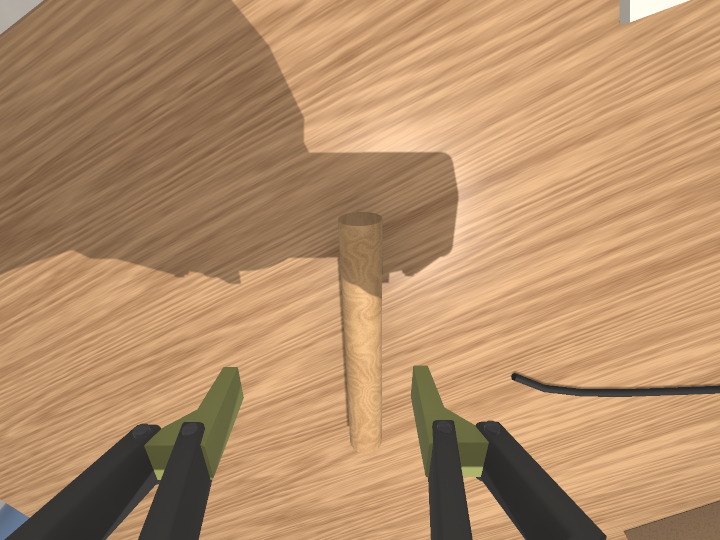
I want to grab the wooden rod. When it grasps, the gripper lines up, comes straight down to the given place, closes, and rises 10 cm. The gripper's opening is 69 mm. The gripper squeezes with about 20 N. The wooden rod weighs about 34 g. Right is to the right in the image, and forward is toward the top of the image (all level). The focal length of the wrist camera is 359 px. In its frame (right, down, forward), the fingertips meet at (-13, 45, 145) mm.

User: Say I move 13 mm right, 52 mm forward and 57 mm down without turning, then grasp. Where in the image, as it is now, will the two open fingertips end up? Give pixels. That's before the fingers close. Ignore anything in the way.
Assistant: (286, 214) and (430, 214)

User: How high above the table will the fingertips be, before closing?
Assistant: 12 mm

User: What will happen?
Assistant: It's held firmly, and lifts cleanly.
